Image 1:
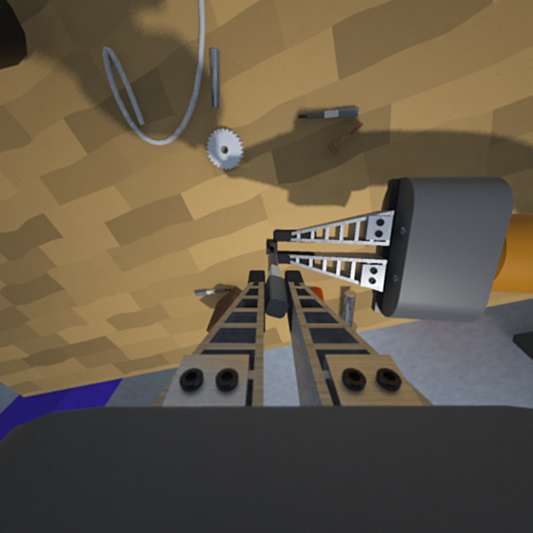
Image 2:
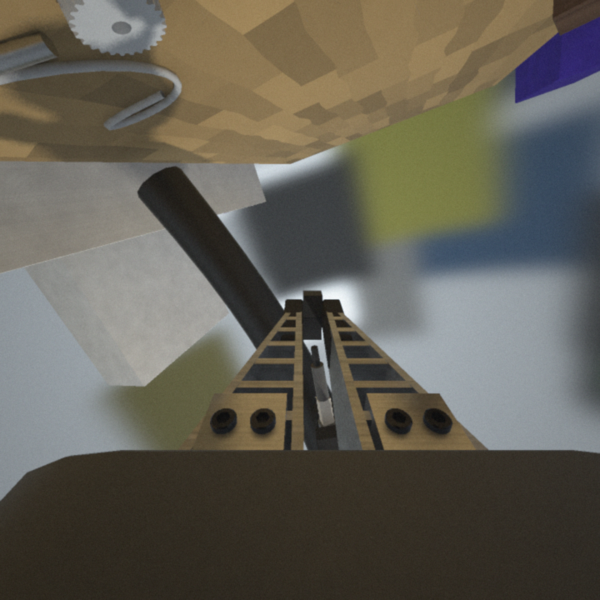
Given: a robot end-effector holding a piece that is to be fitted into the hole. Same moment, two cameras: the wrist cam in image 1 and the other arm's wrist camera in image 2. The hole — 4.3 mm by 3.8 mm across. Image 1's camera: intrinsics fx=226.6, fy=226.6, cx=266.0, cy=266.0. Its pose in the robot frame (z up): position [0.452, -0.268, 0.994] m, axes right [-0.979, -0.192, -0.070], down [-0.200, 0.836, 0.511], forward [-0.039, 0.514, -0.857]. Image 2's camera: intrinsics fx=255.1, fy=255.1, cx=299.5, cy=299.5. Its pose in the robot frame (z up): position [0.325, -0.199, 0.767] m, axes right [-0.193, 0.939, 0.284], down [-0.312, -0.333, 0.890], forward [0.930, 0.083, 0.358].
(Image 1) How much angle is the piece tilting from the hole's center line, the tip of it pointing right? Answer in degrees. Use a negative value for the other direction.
-1.2

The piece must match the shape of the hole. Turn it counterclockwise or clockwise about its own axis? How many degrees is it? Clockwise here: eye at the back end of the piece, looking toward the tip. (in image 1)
Can't tell exactly from this view: probably between 11.0° clockwise and 34.0° counterclockwise. I'd look again from closer, or from another side.

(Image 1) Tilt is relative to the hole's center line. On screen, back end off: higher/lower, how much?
Lower, 10.0°

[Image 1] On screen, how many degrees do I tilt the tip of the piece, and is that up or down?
10.0°, down

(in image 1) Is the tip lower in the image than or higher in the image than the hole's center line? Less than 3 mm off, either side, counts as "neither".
neither

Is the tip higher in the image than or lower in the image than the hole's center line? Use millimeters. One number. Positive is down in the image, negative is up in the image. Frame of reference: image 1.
1
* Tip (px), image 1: [271, 252]
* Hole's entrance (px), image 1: [271, 248]
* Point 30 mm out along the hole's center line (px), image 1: [272, 256]
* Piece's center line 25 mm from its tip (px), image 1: [273, 265]
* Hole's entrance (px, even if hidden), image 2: [311, 335]
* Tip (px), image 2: [314, 346]
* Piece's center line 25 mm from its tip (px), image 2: [321, 386]
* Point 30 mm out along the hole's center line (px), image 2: [311, 383]
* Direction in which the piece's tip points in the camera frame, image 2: [-0.17, -0.94, -0.29]
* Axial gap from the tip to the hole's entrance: 6 mm
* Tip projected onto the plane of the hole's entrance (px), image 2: [314, 336]
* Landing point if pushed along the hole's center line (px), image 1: [271, 250]

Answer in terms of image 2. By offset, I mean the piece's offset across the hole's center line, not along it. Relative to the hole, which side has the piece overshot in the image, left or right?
Right

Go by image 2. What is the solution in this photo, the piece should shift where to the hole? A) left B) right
A
